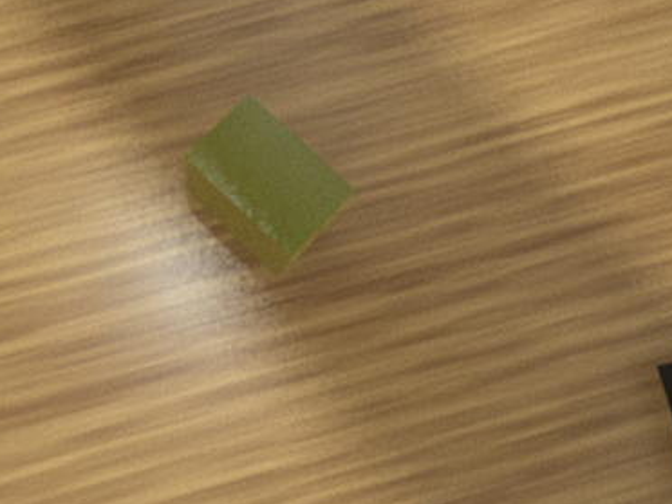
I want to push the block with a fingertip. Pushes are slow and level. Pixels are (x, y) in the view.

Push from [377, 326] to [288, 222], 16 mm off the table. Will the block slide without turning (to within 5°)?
Yes
